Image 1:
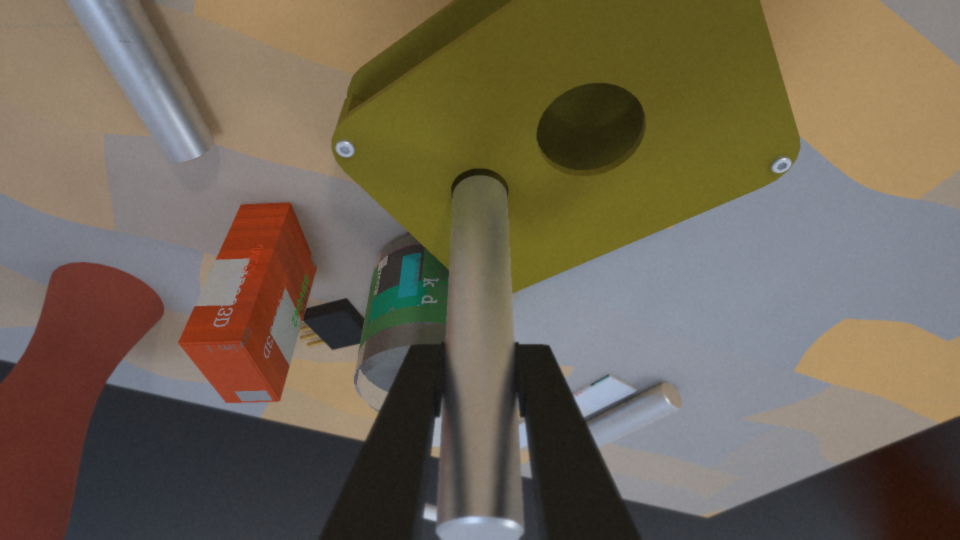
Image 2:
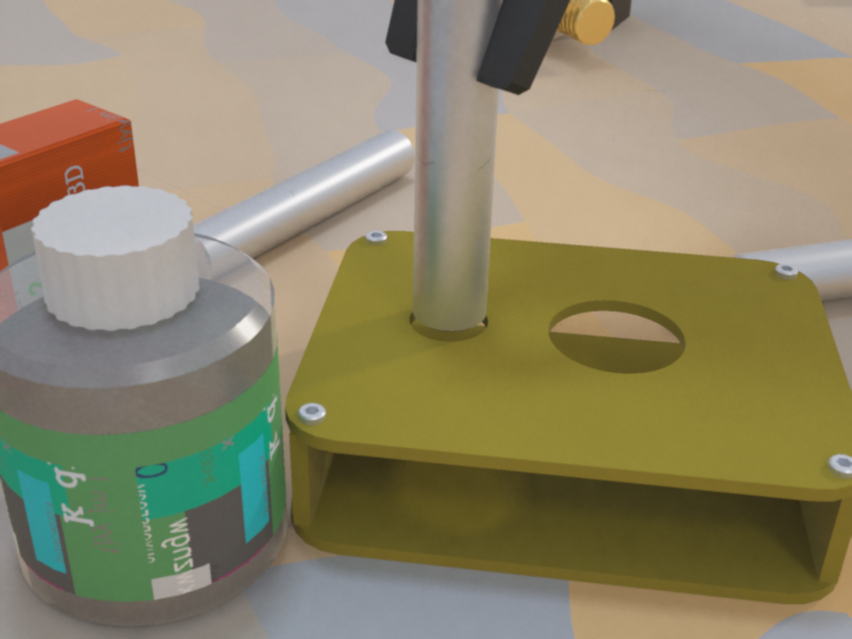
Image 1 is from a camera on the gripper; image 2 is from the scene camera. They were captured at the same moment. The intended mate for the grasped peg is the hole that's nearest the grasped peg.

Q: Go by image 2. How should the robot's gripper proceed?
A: It's lined up and straight, so slide it straight in.

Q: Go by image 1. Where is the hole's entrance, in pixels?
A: (479, 191)

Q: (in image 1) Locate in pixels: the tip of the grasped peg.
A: (479, 195)

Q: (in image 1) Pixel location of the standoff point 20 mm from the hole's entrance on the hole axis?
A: (479, 246)

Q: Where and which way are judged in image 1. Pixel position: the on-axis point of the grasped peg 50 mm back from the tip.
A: (479, 362)

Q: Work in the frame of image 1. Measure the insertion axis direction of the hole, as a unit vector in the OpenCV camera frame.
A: [0.00, -0.74, 0.68]

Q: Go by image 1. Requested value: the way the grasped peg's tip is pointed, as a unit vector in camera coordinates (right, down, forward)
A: [0.00, -0.74, 0.67]

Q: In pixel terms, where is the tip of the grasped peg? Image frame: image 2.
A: (449, 313)

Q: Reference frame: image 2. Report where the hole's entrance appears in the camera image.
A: (448, 320)

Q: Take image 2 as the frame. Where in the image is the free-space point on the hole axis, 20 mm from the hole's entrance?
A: (452, 224)

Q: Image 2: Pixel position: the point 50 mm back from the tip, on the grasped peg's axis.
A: (458, 53)

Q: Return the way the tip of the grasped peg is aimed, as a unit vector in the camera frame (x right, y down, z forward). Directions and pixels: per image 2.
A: [-0.02, 0.85, 0.53]

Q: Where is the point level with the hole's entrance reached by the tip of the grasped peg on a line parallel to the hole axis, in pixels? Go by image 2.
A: (449, 320)

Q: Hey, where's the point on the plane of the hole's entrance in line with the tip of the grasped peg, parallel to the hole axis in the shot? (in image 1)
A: (480, 191)

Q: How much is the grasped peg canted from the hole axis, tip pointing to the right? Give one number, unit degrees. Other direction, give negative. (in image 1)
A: 0
